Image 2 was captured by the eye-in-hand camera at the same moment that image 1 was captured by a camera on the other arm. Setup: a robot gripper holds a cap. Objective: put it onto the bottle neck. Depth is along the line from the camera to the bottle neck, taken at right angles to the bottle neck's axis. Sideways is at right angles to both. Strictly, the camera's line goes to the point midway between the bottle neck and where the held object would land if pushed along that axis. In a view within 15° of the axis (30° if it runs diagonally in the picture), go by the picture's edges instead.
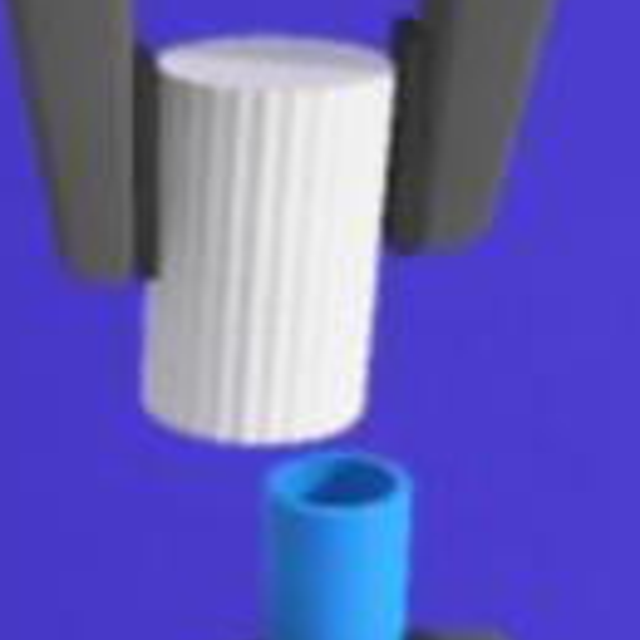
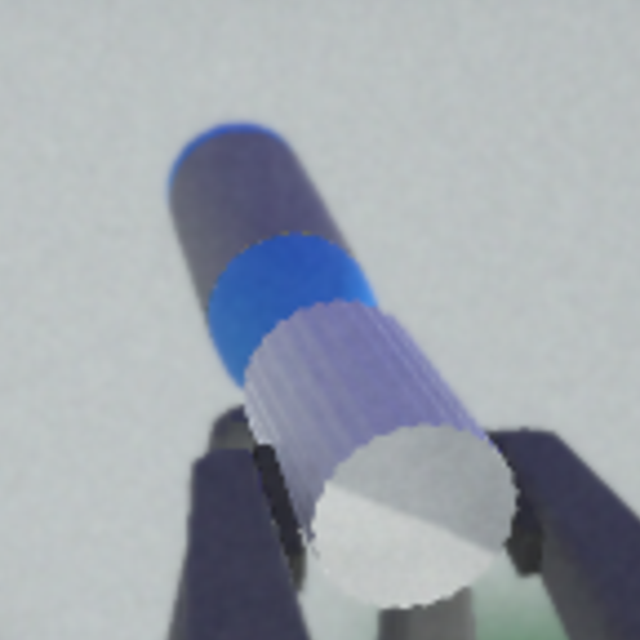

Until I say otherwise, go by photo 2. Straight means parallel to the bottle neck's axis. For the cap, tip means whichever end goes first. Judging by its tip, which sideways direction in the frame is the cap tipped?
Left
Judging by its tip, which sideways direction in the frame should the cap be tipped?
Right
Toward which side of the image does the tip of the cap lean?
Left
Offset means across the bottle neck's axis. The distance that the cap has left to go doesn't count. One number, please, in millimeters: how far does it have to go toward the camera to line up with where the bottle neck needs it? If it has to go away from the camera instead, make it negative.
-12.1 mm
